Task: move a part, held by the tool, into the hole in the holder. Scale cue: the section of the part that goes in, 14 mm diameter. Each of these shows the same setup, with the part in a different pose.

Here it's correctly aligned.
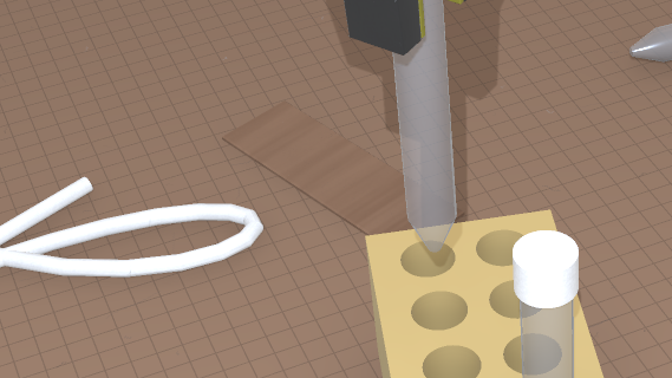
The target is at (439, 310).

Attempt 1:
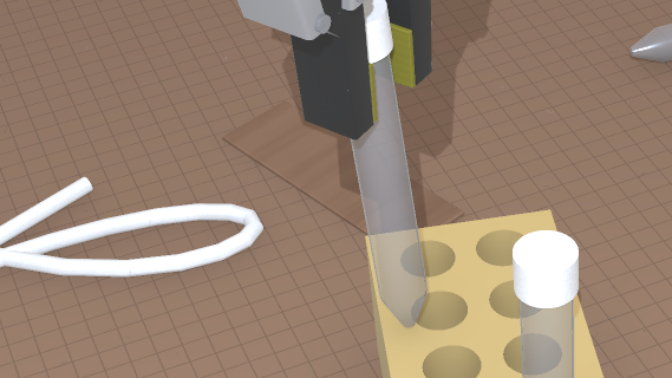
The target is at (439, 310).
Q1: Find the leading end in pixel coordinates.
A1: (409, 324)
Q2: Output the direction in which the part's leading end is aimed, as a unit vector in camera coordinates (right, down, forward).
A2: [0.11, 0.80, 0.60]

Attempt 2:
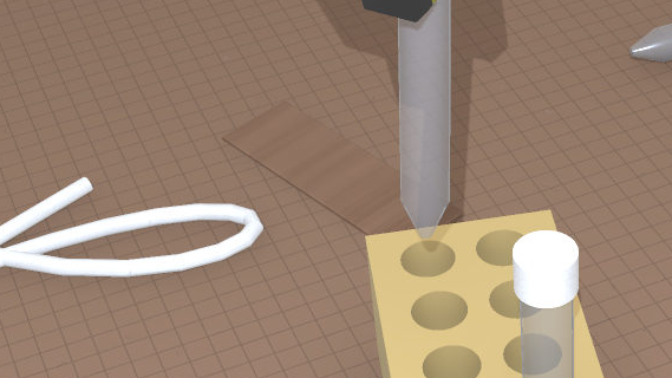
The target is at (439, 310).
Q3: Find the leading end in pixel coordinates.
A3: (425, 235)
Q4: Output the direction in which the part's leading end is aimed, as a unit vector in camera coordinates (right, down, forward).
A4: [-0.01, 0.84, 0.55]

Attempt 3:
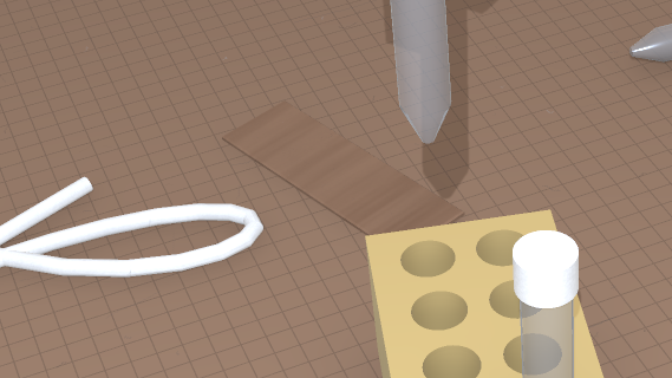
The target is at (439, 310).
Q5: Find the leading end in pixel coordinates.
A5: (428, 139)
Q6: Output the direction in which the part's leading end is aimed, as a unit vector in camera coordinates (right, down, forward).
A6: [0.04, 0.77, 0.64]

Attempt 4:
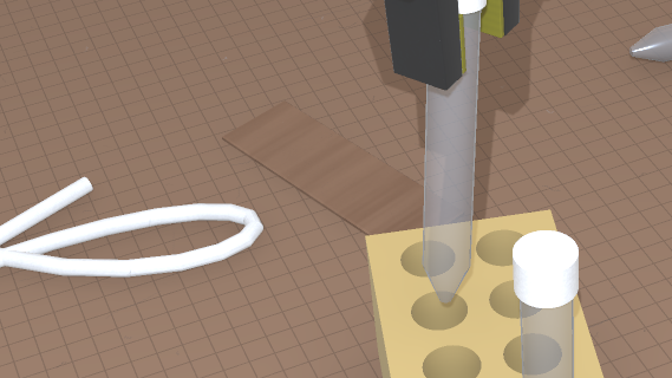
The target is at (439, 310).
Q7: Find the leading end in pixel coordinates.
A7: (445, 299)
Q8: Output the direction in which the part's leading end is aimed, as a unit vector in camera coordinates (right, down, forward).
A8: [-0.03, 0.86, 0.51]

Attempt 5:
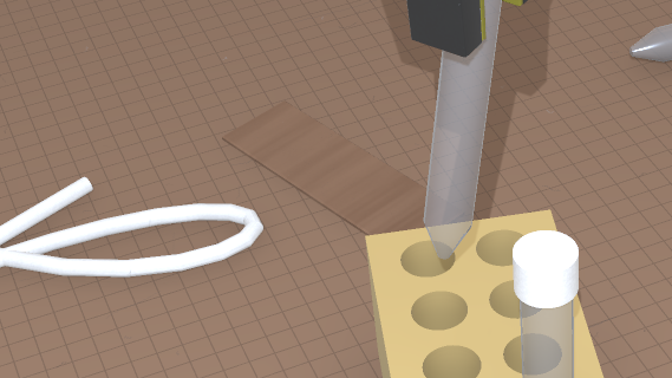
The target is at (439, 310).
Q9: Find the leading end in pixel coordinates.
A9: (443, 255)
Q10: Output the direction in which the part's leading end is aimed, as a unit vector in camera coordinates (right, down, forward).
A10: [-0.10, 0.79, 0.60]
